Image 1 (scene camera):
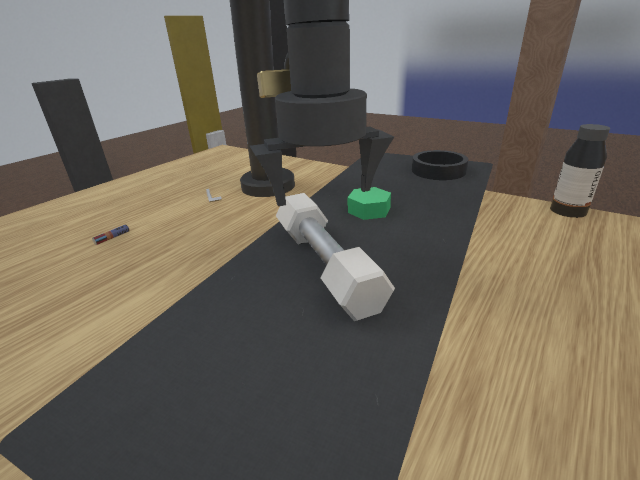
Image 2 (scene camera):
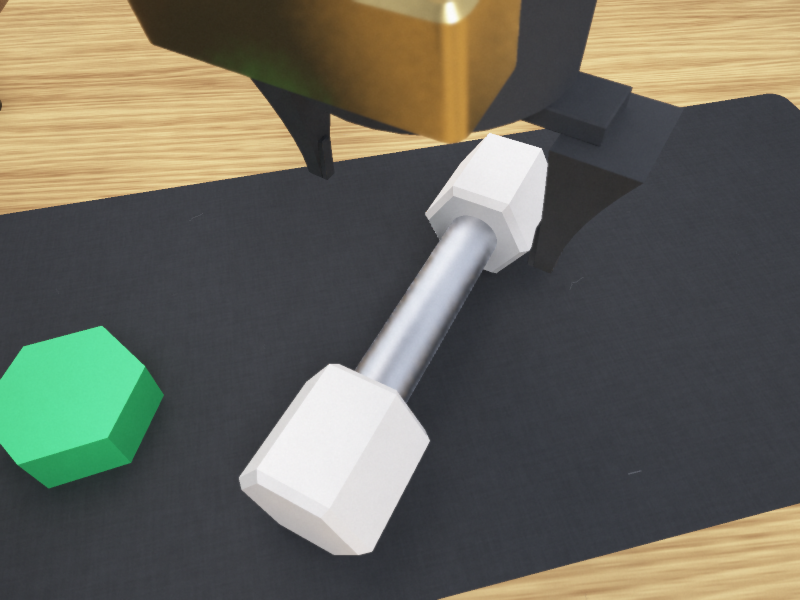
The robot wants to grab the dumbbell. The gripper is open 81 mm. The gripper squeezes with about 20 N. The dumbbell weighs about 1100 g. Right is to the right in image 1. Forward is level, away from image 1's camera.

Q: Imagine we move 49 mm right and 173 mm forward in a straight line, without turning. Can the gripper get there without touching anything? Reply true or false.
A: true
